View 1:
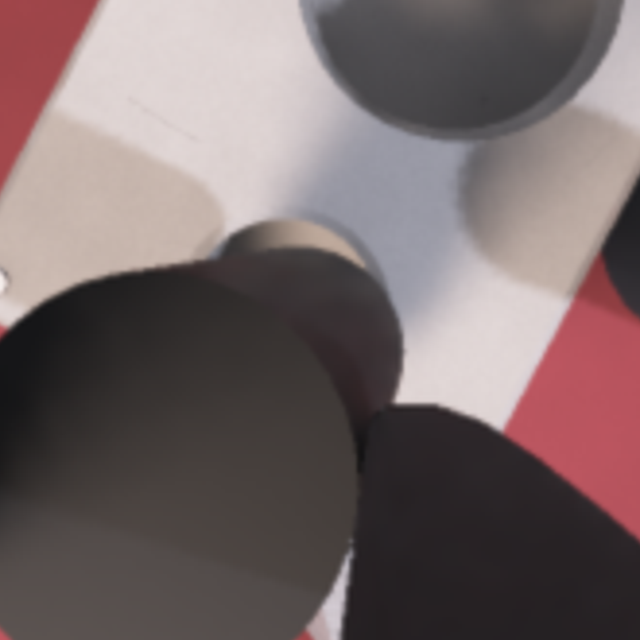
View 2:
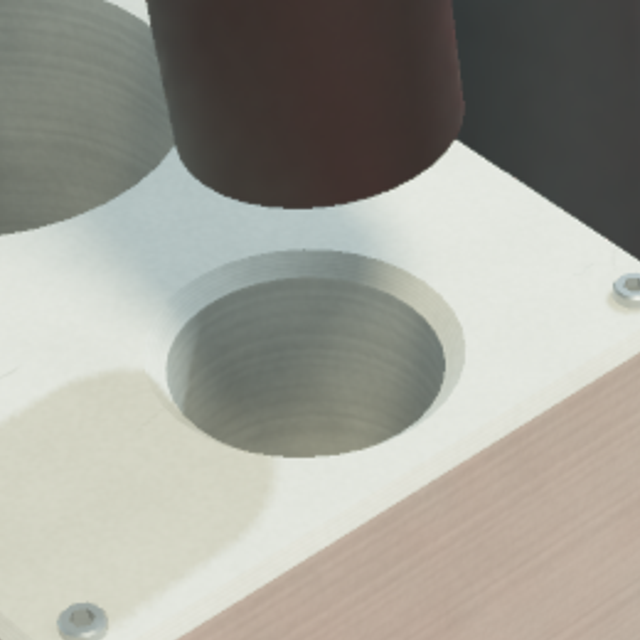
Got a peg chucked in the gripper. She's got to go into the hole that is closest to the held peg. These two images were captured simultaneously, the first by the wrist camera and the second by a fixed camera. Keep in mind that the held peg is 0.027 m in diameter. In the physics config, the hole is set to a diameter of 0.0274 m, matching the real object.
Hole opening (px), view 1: (282, 315)
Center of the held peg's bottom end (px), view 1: (299, 351)
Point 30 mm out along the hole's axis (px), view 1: (263, 352)
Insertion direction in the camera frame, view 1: [0.09, 0.00, 1.00]
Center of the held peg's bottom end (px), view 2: (319, 120)
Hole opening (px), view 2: (305, 349)
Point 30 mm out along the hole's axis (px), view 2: (292, 96)
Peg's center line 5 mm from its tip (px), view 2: (312, 75)
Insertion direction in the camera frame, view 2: [-0.04, 0.69, 0.72]
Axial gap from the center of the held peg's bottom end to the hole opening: 24.7 mm
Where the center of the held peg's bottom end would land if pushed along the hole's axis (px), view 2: (328, 325)
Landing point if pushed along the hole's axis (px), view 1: (311, 320)
